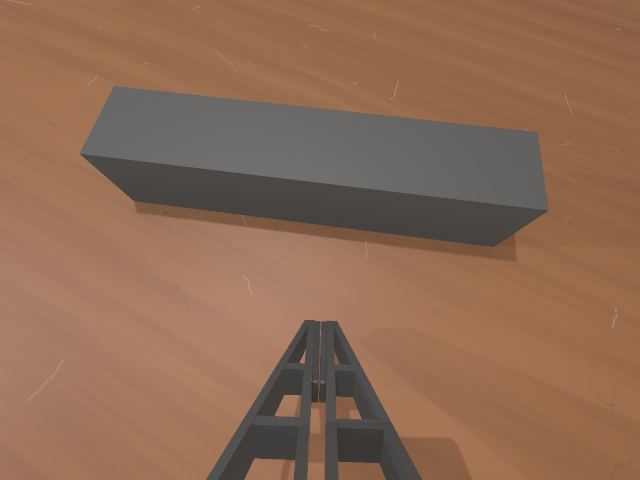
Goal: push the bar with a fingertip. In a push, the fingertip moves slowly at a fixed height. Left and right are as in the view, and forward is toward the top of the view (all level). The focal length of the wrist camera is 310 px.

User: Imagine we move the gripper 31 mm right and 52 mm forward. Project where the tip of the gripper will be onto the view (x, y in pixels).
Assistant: [411, 172]

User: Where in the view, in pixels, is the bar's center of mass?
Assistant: [313, 170]

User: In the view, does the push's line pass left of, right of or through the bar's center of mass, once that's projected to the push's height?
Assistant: Right of it

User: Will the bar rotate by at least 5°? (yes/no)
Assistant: yes
